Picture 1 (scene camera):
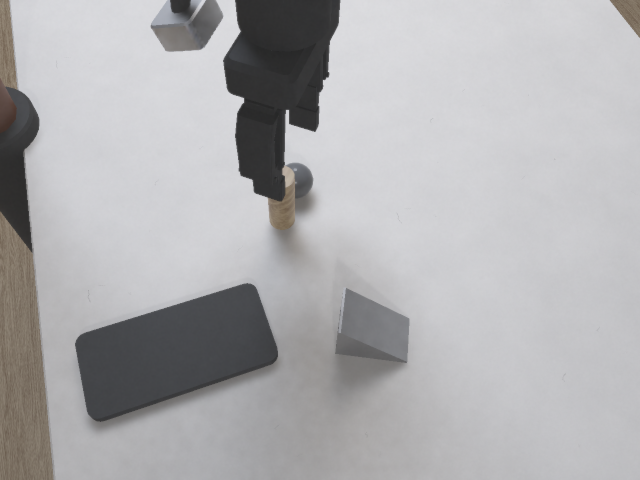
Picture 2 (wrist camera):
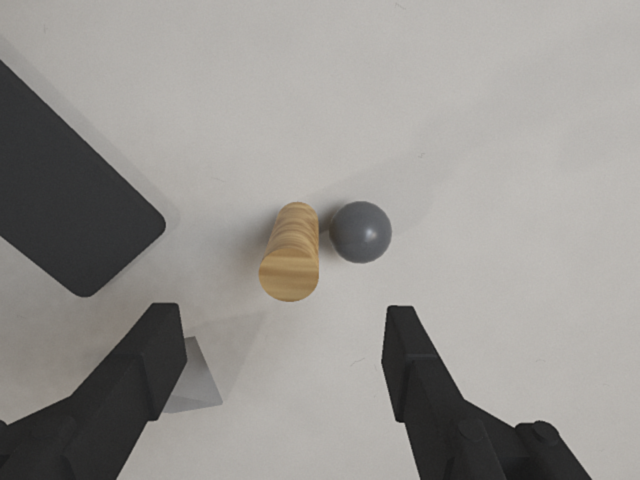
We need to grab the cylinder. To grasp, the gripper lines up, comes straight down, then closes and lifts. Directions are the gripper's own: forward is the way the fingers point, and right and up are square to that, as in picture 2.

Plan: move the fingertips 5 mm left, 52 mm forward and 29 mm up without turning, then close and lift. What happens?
A finger catches its edge, and pushes it aside.
